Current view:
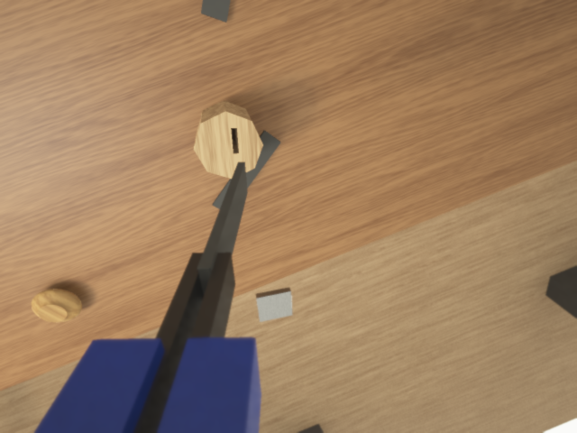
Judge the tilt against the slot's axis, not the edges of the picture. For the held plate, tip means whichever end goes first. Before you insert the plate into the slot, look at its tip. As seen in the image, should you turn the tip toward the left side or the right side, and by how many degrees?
The left side, 12 degrees

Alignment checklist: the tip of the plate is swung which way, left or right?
right

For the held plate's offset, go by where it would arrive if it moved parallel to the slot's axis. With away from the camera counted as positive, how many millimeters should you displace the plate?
-3 mm

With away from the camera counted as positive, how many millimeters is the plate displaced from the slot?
3 mm
